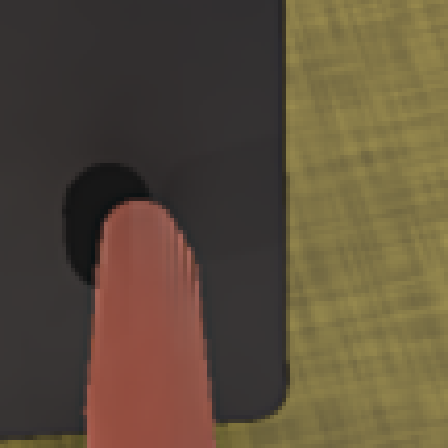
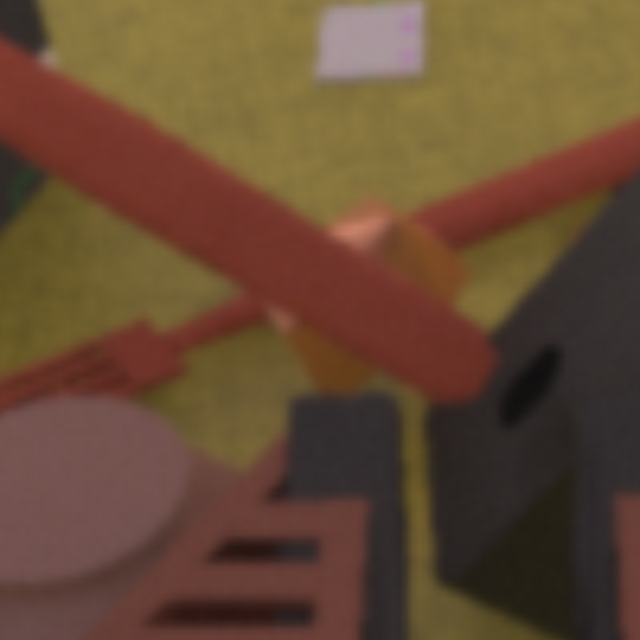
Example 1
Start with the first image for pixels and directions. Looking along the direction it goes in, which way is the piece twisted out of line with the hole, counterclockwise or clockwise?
It's twisted 27° counterclockwise out of line.
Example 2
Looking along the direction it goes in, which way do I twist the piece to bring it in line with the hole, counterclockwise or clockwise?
Twist it 27° clockwise.
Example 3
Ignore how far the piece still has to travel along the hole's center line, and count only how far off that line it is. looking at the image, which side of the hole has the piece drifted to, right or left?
right
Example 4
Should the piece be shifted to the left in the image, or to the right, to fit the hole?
It should be shifted to the left.
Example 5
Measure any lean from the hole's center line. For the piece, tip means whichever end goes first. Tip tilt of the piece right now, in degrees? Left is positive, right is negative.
-3°
